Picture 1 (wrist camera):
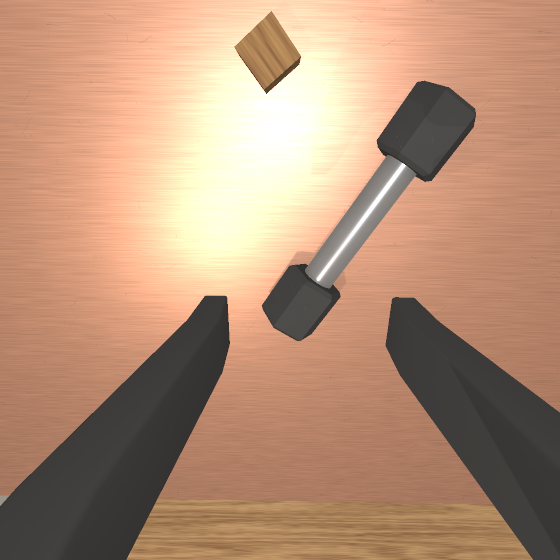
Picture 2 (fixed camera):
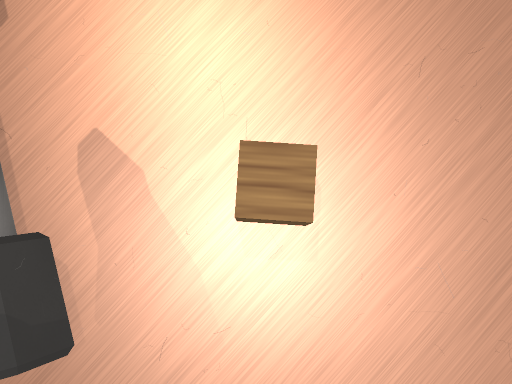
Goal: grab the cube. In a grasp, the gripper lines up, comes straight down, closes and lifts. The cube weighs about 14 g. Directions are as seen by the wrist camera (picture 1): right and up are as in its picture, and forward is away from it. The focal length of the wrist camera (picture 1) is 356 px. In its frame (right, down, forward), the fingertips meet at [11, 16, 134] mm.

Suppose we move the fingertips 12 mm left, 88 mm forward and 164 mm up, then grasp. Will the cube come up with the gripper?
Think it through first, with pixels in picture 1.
Open fingertips: [230, 42] and [326, 42]
Their height above the table: 16 mm
Way in: clear.
The fingers overlap it by 13 mm from their tips.
Width at the pads: 40 mm
Once gripped, the pads press on it about 10° from head-on.
Weight: about 14 g
Center of mass: [268, 56], 6 mm horizontally from the middle of where it's gripped
The pads can hold that.
Answer: Yes
